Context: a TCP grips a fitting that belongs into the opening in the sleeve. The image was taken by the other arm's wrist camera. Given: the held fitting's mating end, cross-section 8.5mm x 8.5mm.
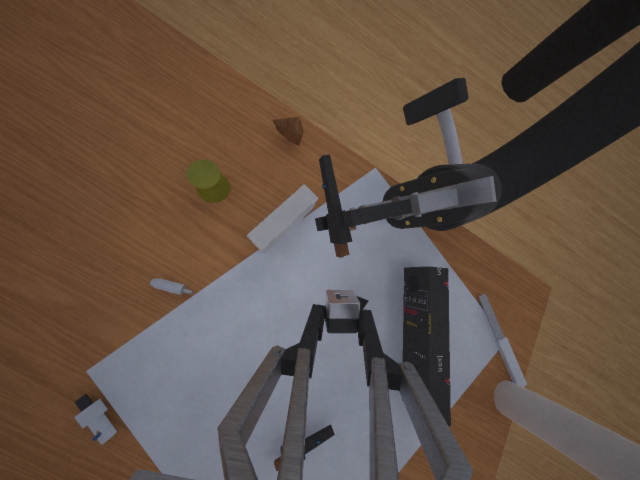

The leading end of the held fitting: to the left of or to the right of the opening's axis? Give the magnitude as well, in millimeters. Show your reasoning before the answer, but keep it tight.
Leading end at [343, 256], opening at [342, 296]
Gap along the axis ≈ 29.5 mm
Pushed straight in, it lands at [340, 293]
Its miss has a component of 1.5 px to the left
Scale that way ≈ 1.34 px/mm
Offset = 1.5 / 1.34 = 1.1 mm
Final answer: Left, 1.1 mm

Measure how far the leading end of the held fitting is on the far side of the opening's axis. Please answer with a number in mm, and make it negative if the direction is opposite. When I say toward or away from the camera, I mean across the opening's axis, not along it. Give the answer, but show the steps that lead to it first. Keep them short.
Leading end at [343, 256], opening at [342, 296]
Gap along the axis ≈ 29.5 mm
Pushed straight in, it lands at [340, 293]
Its miss has a component of 2.9 px further from the camera
Scale that way ≈ 0.59 px/mm
Offset = 2.9 / 0.59 = 4.9 mm
Final answer: +4.9

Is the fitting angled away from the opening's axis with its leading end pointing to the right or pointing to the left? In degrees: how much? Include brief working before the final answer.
Leading end at [343, 256]
50 mm back along its center line: [330, 188]
If it were straight, that would be at [348, 186]
The difference has a component of 18.3 px to the left
At about 1.43 px/mm, that's 18.3 / 1.43 = 12.8 mm
Its rear end leans asin(12.8 / 50) = 15° that way, so its leading end points to the right
Final answer: Right, 15°

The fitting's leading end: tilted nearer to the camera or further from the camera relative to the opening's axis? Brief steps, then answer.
If it were straight, the fitting would be seen about 74° from end-on
It's seen about 80° from end-on
Its rear end leans 80 - 74 = 6° further from the camera, so its leading end points nearer to the camera
Final answer: Nearer
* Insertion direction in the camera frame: [-0.05, 0.98, 0.21]
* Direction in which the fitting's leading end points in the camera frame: [0.20, 0.98, 0.09]
